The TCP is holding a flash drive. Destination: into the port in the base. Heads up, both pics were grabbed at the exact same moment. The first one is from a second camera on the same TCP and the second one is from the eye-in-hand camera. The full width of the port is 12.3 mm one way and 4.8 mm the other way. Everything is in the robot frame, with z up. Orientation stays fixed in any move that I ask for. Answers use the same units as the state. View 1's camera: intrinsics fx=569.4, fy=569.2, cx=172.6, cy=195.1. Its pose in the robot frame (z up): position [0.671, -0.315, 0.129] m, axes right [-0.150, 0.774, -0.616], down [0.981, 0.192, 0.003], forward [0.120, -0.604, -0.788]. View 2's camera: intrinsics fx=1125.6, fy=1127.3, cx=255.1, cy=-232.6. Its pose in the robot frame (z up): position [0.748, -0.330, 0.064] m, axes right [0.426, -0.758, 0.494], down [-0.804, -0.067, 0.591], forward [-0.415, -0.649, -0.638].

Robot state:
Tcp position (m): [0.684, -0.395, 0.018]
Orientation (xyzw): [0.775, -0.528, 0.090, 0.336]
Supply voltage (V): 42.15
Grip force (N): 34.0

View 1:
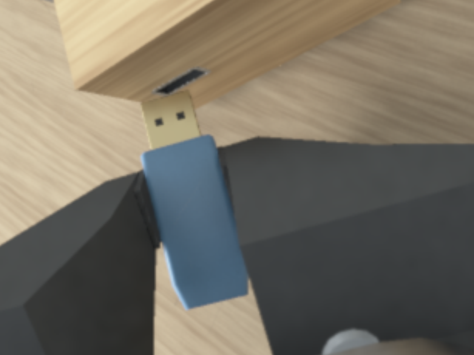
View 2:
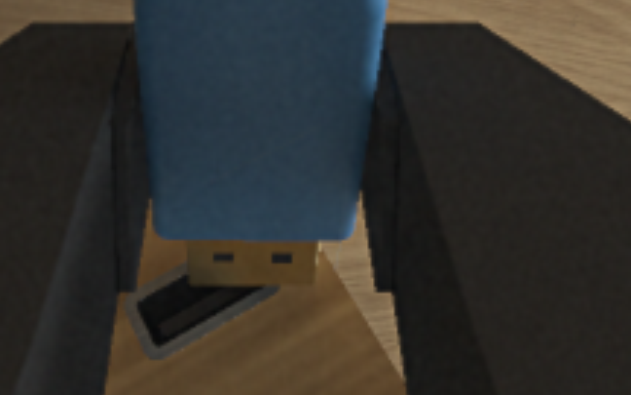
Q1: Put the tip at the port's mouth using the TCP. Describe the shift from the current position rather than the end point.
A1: [-0.004, 0.003, -0.001]
